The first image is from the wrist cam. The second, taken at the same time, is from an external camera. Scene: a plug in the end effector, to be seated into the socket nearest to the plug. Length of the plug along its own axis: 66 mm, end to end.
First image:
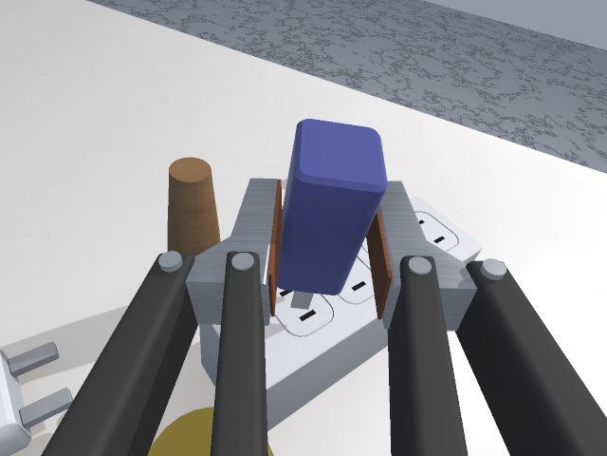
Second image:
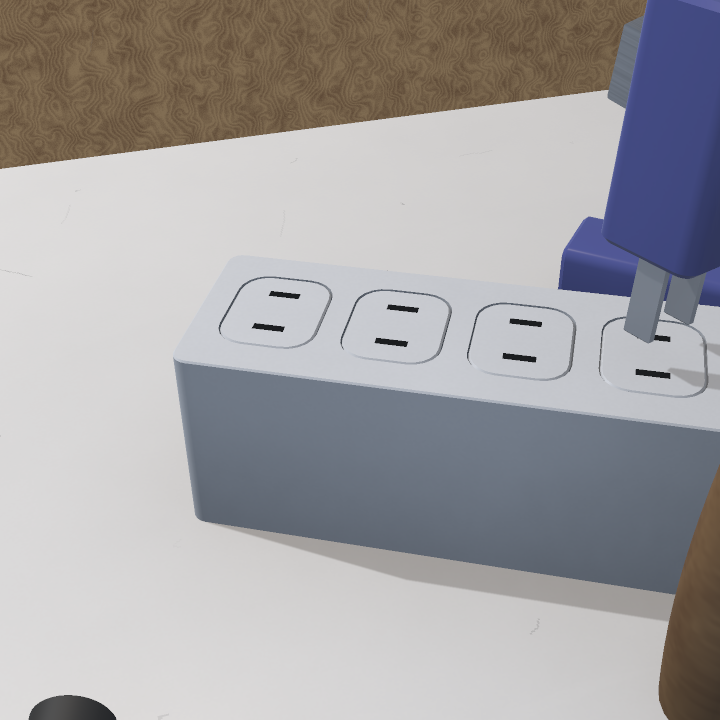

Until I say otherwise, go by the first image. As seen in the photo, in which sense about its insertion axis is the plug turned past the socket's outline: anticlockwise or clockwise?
clockwise

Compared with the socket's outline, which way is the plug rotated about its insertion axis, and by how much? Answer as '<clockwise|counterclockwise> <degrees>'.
clockwise 39

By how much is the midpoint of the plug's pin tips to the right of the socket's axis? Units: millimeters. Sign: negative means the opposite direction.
0

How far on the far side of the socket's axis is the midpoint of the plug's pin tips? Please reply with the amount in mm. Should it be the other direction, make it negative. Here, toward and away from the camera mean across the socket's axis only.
0

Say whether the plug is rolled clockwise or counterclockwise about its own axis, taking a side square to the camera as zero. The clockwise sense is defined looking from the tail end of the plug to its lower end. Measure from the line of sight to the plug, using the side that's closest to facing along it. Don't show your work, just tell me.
counterclockwise

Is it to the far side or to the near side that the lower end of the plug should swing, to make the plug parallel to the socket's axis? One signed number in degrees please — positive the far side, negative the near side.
-6

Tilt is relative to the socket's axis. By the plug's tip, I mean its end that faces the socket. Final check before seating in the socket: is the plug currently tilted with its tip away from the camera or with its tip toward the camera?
It is tilted with its tip 6° away from the camera.

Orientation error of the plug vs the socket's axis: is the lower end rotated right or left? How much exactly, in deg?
left, 1°

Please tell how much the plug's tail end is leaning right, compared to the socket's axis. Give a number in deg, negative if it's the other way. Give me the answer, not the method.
1
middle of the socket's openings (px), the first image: (297, 303)
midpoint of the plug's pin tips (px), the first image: (300, 291)
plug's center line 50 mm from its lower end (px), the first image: (327, 196)
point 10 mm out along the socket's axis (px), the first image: (301, 286)
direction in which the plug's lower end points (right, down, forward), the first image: [-0.14, 0.63, 0.76]
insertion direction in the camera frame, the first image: [-0.14, 0.71, 0.69]
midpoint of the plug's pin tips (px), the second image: (658, 327)
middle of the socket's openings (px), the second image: (653, 355)
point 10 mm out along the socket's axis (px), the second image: (660, 314)
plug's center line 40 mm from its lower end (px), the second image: (704, 137)
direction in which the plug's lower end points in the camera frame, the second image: [-0.06, 0.84, 0.54]
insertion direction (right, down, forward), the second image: [0.01, 0.80, 0.60]
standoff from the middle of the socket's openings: 7 mm
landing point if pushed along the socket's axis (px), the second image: (653, 355)
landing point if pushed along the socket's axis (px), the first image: (297, 302)
